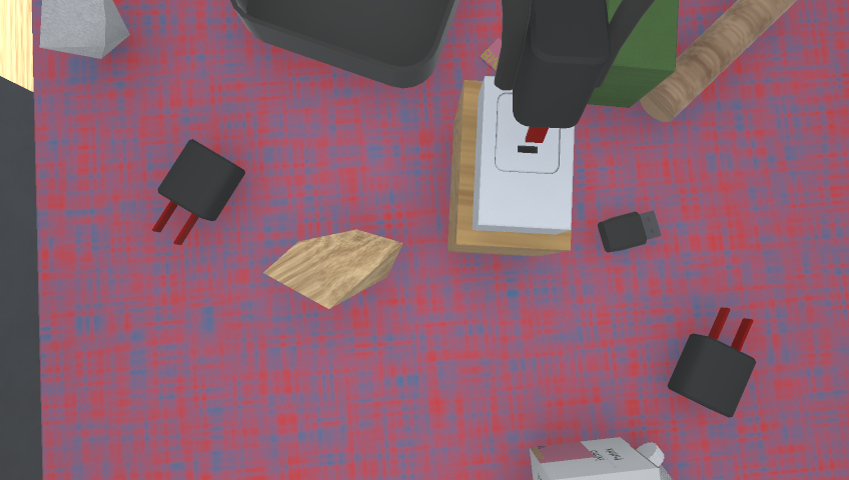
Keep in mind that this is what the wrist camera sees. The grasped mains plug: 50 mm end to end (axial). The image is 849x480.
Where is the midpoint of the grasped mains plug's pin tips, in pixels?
(533,126)
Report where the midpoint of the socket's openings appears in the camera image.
(528,132)
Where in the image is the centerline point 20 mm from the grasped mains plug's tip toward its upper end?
(545,90)
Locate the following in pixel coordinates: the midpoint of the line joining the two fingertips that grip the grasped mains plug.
(547,86)
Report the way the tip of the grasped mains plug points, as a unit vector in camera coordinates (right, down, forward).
[-0.01, 0.38, 0.92]
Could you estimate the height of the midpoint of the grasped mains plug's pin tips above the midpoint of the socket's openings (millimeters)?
8
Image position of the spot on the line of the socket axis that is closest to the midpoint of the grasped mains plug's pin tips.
(533,126)
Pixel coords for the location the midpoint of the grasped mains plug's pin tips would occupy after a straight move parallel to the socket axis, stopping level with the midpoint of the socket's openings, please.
(528,133)
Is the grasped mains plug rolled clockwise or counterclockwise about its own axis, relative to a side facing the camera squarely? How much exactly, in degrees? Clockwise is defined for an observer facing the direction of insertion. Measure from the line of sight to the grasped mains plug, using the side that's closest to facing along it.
18° counterclockwise
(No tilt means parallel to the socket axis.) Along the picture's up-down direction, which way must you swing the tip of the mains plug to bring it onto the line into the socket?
Upward
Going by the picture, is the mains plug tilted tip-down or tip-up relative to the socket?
tip-down
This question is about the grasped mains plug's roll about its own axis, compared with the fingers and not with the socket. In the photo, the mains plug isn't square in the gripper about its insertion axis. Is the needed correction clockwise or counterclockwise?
Counterclockwise
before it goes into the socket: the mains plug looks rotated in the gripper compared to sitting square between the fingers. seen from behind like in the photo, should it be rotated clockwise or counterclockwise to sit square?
counterclockwise
